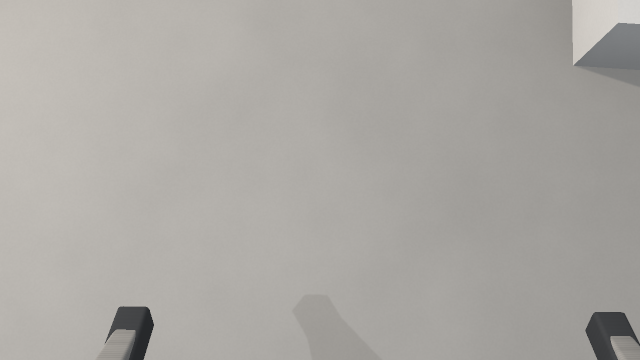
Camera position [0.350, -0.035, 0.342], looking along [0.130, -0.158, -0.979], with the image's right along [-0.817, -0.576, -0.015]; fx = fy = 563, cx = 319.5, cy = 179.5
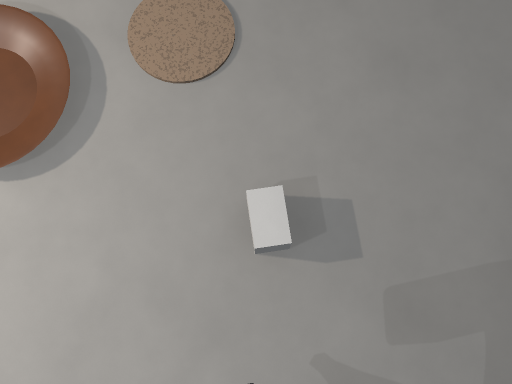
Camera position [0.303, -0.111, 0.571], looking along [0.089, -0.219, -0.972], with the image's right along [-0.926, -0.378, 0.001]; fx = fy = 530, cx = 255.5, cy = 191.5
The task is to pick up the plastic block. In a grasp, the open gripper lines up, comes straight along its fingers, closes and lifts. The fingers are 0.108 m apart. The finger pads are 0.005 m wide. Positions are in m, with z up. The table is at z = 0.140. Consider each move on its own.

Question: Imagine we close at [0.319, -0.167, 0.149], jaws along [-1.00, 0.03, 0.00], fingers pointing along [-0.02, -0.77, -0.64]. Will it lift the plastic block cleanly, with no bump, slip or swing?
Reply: No.

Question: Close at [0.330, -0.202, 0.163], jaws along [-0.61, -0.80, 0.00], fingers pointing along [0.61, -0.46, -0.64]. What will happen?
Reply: It's held firmly, and lifts cleanly.

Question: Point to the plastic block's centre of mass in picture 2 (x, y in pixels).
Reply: [268, 220]

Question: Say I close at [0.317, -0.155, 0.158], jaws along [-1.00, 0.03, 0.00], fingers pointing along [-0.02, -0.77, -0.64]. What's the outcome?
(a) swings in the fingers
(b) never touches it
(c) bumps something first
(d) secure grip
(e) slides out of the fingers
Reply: b

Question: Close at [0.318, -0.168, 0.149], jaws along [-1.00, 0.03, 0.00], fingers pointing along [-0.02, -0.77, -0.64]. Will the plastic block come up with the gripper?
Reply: No.

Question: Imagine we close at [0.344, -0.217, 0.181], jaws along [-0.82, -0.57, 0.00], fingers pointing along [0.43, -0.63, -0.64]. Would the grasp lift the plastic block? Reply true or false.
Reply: false

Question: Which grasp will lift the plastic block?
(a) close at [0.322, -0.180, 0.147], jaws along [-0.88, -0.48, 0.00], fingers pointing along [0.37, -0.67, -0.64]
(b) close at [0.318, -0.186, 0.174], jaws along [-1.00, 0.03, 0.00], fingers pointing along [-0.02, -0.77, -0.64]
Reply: (a)

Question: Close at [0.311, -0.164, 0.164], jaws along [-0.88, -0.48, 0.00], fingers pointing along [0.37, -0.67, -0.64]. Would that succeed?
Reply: No

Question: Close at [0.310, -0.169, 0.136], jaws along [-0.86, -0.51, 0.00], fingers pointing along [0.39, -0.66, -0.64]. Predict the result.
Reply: A finger hits the table on the way in.
